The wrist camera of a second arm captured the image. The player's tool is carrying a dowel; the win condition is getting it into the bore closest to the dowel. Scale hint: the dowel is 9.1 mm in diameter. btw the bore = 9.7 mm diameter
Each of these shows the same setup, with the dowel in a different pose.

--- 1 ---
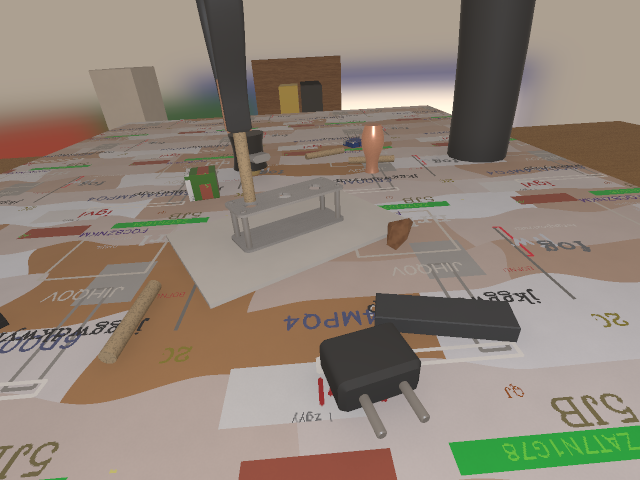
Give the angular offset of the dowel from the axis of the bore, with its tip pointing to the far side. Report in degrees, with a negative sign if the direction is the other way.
0
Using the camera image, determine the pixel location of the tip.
(250, 200)
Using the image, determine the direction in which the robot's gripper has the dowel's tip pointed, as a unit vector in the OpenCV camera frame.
[0.05, 0.87, 0.50]

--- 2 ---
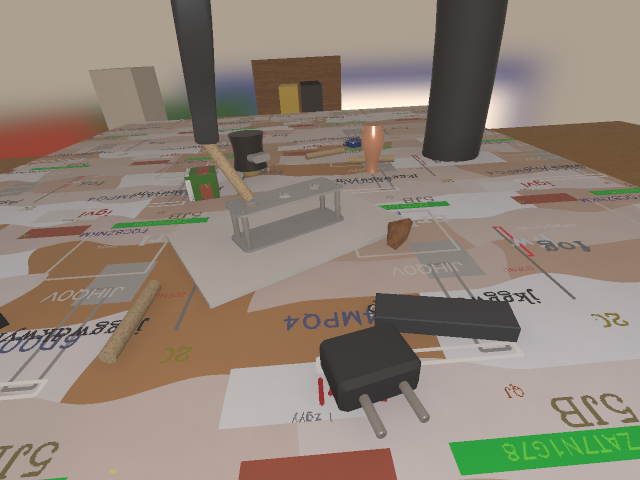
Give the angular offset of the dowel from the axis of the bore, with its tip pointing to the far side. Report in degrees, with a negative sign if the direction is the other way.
-20
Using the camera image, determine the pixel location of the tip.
(250, 199)
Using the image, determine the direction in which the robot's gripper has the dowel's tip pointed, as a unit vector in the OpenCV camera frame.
[0.56, 0.79, 0.24]

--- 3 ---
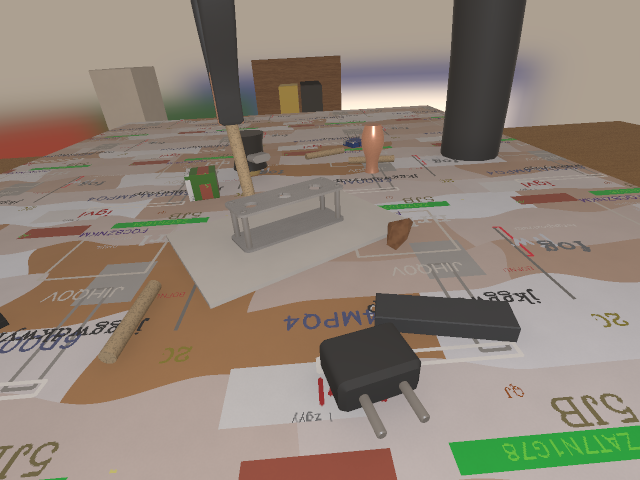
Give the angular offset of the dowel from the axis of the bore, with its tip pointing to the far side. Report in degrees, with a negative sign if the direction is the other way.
-10
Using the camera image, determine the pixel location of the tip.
(249, 194)
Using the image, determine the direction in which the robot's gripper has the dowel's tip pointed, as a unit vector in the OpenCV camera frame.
[0.17, 0.92, 0.36]

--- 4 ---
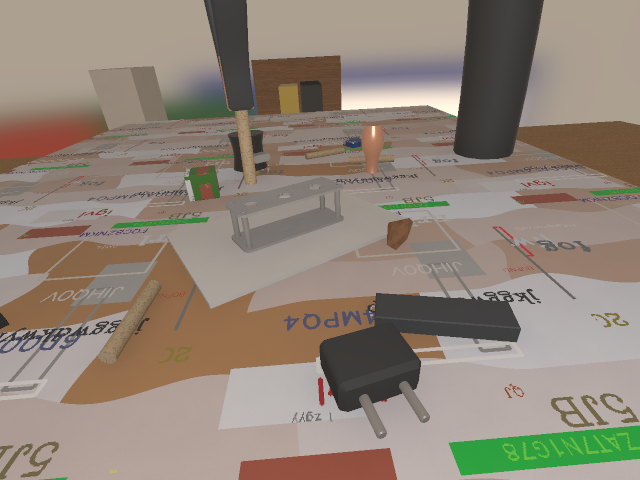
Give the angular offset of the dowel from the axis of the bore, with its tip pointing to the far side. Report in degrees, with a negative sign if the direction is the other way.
-5
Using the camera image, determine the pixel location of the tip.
(251, 183)
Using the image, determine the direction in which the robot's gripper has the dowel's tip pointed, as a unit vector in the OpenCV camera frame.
[0.05, 0.90, 0.42]

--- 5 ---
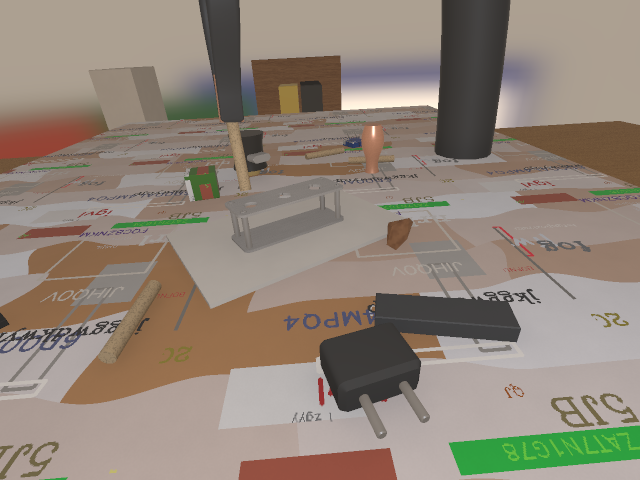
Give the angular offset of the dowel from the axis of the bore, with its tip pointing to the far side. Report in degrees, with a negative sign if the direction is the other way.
-19
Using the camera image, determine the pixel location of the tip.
(246, 190)
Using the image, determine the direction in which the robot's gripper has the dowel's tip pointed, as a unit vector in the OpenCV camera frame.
[0.16, 0.97, 0.21]

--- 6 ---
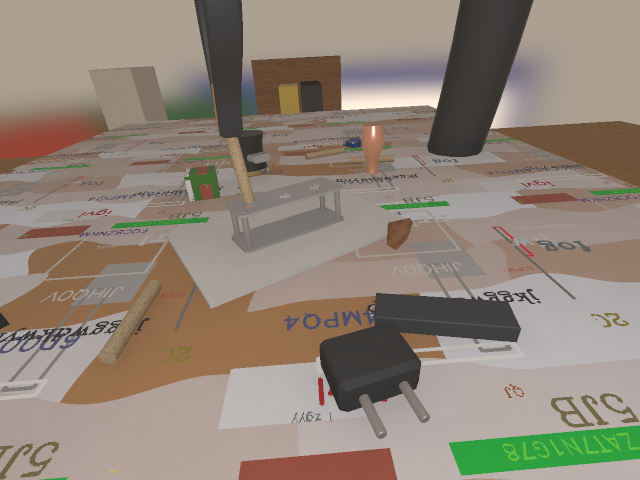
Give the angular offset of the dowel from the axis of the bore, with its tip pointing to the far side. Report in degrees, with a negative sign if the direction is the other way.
-17
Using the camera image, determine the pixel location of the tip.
(249, 202)
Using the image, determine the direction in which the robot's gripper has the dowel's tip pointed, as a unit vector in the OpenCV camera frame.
[0.22, 0.94, 0.25]
